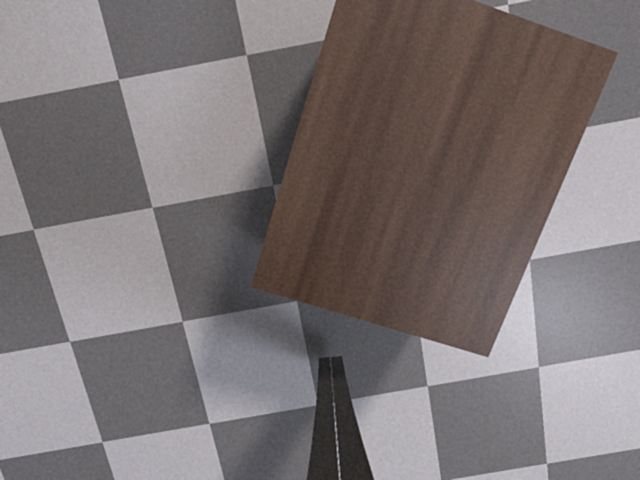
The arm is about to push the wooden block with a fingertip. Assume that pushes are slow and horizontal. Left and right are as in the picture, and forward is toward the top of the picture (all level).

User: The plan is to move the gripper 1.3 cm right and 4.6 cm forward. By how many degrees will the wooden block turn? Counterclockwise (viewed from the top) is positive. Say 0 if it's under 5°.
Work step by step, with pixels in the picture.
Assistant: The push goes from (330, 365) to (376, 225).
In the picture, it goes mostly up.
The center of mass is at (404, 172). Projected to the push's height, it's at (393, 171).
The push's line passes through the center of mass.
Pushing up, through the center of mass, slides it with almost no turn.
Answer: 0

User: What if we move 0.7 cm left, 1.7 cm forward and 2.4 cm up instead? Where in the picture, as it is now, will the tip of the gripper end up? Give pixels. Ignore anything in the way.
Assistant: (306, 349)

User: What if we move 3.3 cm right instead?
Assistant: (432, 364)
